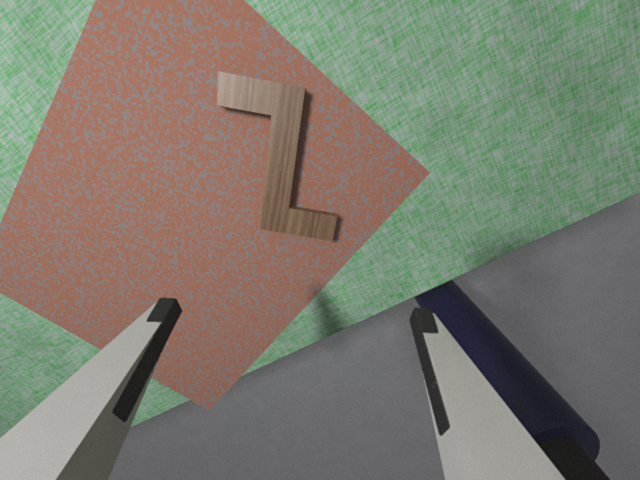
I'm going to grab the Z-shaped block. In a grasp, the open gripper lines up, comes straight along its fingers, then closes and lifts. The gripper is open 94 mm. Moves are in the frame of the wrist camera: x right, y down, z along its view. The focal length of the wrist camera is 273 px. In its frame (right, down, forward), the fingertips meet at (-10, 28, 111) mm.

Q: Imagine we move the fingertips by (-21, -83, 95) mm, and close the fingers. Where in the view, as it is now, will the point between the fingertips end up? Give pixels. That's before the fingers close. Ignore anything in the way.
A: (278, 166)

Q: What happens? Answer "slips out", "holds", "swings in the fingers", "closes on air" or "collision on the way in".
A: holds

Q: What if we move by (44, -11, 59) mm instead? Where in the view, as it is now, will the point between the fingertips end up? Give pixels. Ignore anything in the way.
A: (374, 266)

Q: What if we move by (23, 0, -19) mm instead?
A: (358, 323)

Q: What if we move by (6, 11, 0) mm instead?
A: (310, 336)

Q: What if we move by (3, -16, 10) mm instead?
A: (303, 266)

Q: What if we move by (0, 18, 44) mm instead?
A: (302, 321)

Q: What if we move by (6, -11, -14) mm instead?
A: (308, 288)

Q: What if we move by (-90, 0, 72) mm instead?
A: (170, 281)
